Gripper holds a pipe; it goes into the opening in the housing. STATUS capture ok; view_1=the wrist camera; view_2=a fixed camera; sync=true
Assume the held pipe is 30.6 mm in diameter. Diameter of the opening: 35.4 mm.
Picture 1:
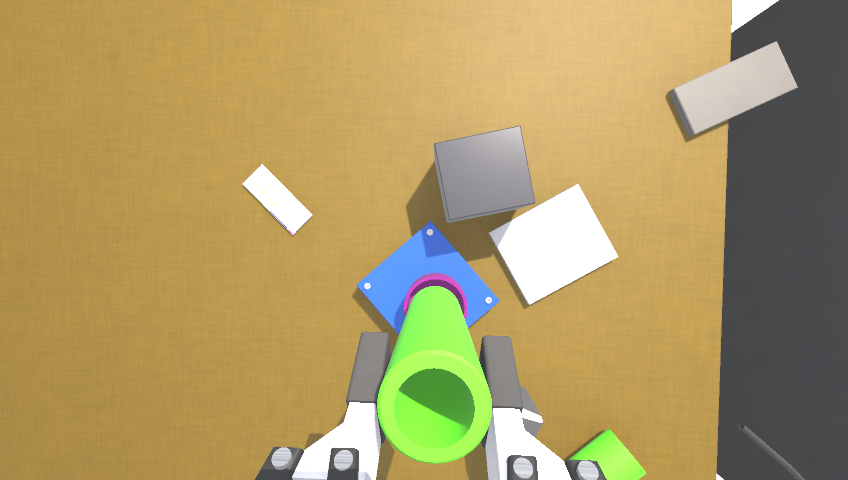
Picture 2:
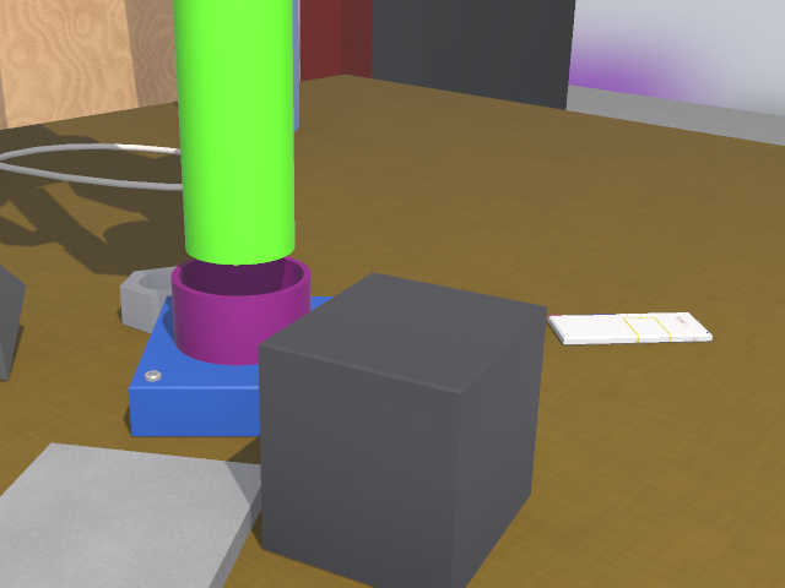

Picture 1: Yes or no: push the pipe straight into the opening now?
Yes. It's lined up and straight, so guide it straight in.
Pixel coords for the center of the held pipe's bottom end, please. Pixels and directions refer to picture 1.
(434, 311)
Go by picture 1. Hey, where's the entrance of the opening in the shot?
(435, 308)
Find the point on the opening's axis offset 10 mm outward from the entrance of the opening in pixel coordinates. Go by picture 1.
(435, 311)
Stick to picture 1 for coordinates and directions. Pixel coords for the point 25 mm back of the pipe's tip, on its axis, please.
(434, 321)
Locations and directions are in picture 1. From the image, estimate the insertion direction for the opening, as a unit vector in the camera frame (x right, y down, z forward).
[0.03, -0.01, 1.00]
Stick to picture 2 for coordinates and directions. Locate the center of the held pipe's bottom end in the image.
(240, 246)
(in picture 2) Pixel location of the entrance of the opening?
(241, 273)
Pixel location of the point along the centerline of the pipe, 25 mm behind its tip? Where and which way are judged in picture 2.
(238, 160)
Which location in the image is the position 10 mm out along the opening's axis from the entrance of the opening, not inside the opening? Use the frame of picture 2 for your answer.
(240, 240)
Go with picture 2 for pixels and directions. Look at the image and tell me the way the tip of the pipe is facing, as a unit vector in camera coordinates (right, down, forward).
[-0.02, 0.93, 0.36]
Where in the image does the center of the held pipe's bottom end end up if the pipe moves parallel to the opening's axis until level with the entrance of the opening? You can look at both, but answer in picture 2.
(241, 272)
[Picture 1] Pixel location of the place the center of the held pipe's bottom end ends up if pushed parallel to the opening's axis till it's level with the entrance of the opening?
(434, 309)
